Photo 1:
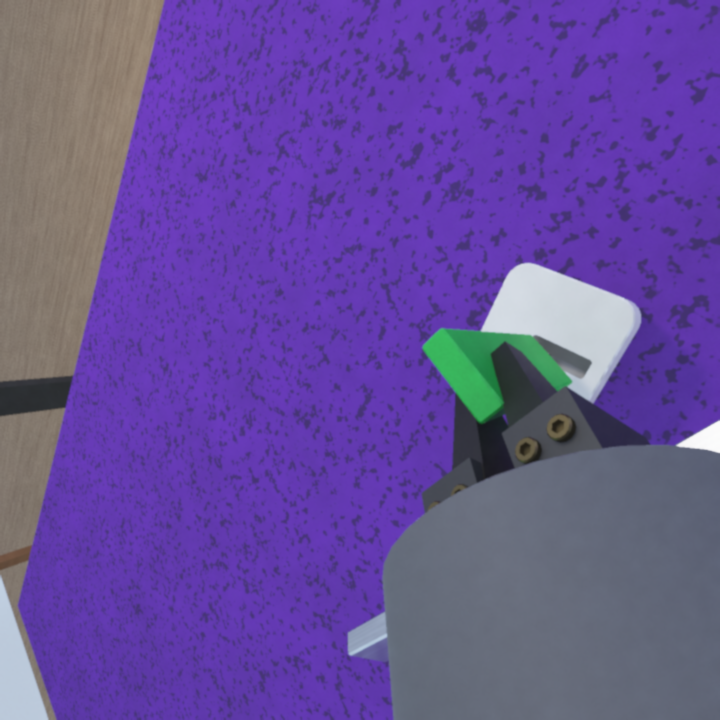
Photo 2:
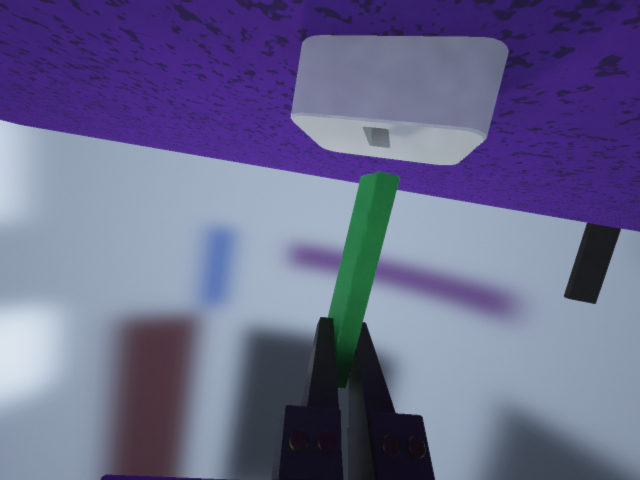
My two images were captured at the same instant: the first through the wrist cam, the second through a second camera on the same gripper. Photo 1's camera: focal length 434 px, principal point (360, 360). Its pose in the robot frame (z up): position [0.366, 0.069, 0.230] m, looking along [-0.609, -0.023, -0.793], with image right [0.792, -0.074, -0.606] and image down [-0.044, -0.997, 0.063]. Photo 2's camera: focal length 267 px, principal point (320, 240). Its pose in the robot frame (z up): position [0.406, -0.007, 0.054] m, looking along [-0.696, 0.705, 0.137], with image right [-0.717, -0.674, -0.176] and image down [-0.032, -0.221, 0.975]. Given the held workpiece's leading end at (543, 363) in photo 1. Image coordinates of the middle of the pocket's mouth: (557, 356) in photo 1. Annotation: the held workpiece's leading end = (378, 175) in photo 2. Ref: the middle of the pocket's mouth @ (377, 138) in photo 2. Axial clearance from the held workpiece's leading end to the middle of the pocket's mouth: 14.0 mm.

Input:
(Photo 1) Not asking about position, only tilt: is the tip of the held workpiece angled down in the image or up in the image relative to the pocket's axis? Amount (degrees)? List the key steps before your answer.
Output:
Tip at (543, 363)
50 mm back along its center line: (504, 368)
If it were straight, that would be at (502, 374)
The difference has a component of 5.5 px up in the image
At about 3.04 px/mm, that's 5.5 / 3.04 = 1.8 mm
Its rear end leans asin(1.8 / 50) = 2° that way, so its tip points down in the image
Answer: Down, 2 deg
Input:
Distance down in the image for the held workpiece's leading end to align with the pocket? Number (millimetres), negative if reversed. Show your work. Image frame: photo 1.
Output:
Tip at (543, 363), pocket at (557, 356)
Gap along the axis ≈ 14.0 mm
Pushed straight in, it lands at (551, 361)
Its miss has a component of 5.4 px down in the image
Scale that way ≈ 2.25 px/mm
Offset = 5.4 / 2.25 = 2.4 mm
Answer: -2.4
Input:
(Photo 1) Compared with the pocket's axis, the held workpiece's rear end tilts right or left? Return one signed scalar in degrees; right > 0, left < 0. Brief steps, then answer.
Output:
Tip at (543, 363)
50 mm back along its center line: (504, 368)
If it were straight, that would be at (502, 374)
The difference has a component of 2.6 px right
At about 3.05 px/mm, that's 2.6 / 3.05 = 0.9 mm
Its rear end leans asin(0.9 / 50) = 1° that way, so its tip points left
Answer: 1
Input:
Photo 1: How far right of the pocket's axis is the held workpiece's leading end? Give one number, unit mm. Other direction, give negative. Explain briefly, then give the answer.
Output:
Tip at (543, 363), pocket at (557, 356)
Gap along the axis ≈ 14.0 mm
Pushed straight in, it lands at (551, 361)
Its miss has a component of 5.4 px left
Scale that way ≈ 2.41 px/mm
Offset = 5.4 / 2.41 = 2.2 mm
Answer: -2.2
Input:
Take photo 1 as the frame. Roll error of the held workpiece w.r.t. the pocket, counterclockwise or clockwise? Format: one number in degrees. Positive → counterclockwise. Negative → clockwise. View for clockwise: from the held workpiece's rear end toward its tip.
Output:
-22
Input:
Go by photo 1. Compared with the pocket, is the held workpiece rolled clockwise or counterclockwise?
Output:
Clockwise
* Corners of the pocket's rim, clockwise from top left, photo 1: (534, 333), (593, 361), (582, 380), (524, 351)
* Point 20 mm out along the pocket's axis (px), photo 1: (545, 359)
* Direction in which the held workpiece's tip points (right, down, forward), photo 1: [0.59, -0.03, 0.81]
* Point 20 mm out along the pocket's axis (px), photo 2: (367, 189)
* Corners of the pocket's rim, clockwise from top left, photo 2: (361, 126), (388, 128), (390, 148), (369, 145)
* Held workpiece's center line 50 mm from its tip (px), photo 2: (349, 293)
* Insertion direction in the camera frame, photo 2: [0.18, -0.97, -0.14]
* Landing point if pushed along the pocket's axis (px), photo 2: (385, 140)
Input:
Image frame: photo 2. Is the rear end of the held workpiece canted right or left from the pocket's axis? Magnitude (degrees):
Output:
Left, 2 deg
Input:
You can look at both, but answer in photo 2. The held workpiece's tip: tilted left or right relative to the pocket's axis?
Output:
Right
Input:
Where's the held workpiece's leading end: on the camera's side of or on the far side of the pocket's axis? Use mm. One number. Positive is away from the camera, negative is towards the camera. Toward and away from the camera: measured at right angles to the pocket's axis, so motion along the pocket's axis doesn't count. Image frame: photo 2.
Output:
0.7
